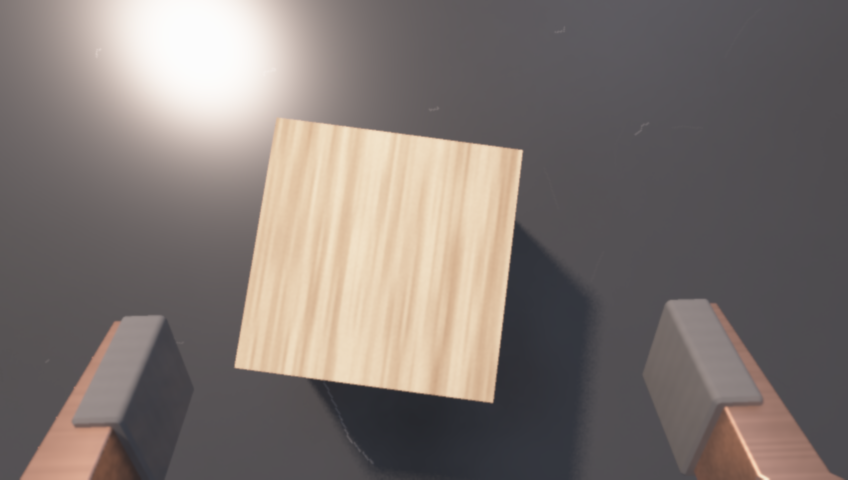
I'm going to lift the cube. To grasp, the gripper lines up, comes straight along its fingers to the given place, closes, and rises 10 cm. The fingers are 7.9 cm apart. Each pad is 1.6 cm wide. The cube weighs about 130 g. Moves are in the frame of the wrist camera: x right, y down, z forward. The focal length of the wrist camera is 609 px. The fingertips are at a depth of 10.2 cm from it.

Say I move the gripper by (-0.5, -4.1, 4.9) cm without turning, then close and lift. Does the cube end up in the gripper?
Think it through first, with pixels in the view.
Open fingertips: (239, 150) and (558, 142)
Their height above the table: 5.7 cm
Way in: clear.
The fingers overlap it by 1.2 cm from their tips.
Width at the pads: 6.3 cm
Once gripped, the pads press on it about 5° from head-on.
Weight: about 130 g
Center of mass: (388, 265)
The pads can hold that.
Answer: Yes.
